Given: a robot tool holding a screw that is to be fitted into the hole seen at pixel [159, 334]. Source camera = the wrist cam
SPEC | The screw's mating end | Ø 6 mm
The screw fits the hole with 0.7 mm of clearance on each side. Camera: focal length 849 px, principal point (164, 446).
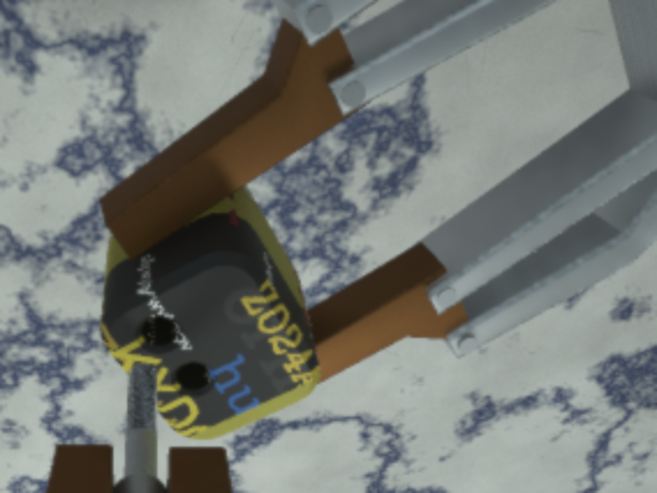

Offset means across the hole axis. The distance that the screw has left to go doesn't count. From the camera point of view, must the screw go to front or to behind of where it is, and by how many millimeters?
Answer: To front, 5.9 mm
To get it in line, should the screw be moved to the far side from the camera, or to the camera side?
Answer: To the camera side, 5.9 mm.
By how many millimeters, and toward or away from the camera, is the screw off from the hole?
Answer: 5.9 mm away from the camera.
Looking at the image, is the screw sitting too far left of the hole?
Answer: Yes
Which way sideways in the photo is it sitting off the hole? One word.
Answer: left
